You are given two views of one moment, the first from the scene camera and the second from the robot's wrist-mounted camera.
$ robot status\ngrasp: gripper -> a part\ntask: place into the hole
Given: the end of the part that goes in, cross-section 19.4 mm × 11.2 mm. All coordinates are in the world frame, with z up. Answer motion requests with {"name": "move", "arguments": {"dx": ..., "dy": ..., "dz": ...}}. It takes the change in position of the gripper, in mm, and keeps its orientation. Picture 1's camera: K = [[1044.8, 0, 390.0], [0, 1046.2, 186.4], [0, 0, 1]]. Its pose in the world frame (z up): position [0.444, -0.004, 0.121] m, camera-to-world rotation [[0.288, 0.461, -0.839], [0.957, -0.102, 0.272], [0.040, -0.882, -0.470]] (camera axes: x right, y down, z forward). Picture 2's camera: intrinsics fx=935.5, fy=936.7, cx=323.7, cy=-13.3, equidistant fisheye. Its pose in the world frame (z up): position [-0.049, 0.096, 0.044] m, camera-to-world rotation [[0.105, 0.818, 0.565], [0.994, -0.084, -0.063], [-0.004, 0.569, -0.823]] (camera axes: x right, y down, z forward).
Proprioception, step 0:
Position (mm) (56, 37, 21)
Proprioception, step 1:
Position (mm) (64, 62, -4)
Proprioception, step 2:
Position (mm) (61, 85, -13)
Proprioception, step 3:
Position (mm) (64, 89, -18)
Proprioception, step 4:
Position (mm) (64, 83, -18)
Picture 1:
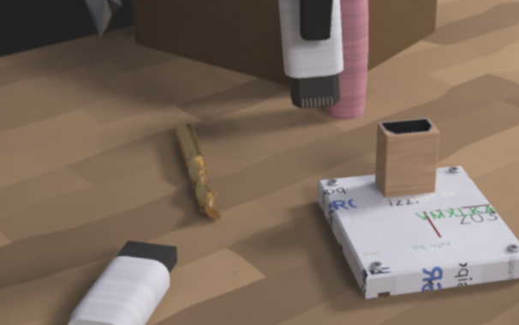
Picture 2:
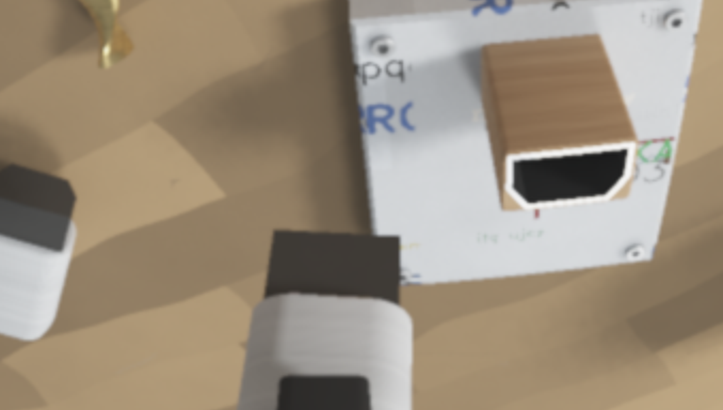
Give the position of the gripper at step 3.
(64, 89, -18)
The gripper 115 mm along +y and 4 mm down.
{"name": "move", "arguments": {"dx": 0, "dy": 115, "dz": -4}}
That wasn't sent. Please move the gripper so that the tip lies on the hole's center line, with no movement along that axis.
{"name": "move", "arguments": {"dx": 2, "dy": 39, "dz": 0}}
